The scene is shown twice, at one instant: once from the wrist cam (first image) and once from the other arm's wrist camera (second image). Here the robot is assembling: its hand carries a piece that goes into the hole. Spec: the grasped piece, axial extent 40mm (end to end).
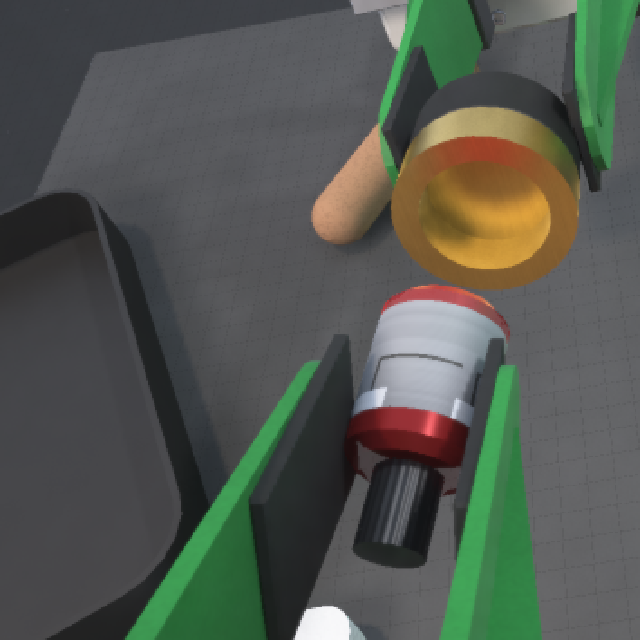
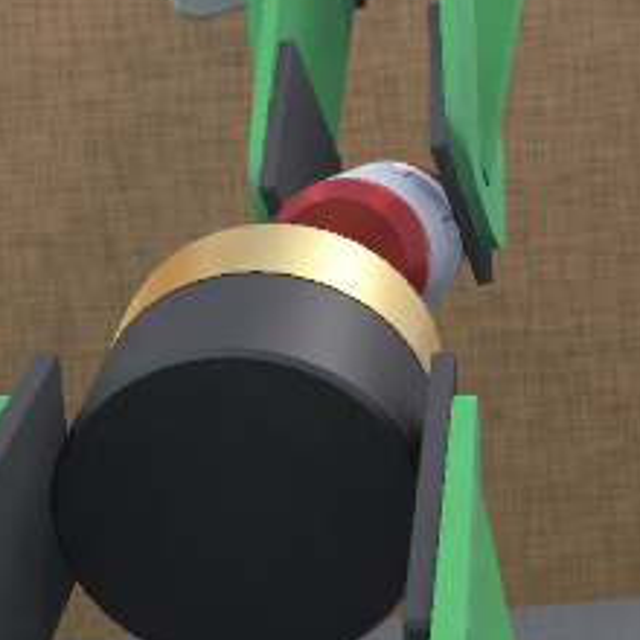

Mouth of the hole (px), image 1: (484, 217)
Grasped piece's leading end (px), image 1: (448, 313)
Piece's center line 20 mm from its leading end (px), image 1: (421, 426)
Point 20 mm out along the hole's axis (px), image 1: (472, 284)
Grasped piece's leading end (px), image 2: (340, 266)
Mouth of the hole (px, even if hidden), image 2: (281, 371)
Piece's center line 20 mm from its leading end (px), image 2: (383, 241)
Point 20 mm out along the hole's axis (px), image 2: (305, 285)
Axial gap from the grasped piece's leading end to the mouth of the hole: 26.2 mm
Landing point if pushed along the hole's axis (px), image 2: (313, 376)
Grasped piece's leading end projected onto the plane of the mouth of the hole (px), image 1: (468, 222)
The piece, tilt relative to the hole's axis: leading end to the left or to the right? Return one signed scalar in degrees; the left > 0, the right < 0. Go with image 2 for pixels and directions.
+14
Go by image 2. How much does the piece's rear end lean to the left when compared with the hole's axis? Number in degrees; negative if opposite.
-14
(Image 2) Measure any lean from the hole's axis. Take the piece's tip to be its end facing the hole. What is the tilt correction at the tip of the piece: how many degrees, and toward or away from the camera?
13° away from the camera
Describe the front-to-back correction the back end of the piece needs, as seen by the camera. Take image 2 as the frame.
Leaning toward the camera
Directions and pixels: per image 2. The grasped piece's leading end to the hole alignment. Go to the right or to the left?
Left
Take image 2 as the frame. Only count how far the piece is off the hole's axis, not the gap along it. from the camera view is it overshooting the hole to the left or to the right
to the right
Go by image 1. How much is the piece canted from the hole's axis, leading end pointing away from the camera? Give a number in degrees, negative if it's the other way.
-19
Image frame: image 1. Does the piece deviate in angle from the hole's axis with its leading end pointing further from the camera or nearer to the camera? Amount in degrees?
19° nearer
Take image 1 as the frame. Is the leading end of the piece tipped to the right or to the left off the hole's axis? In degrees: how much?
2° right
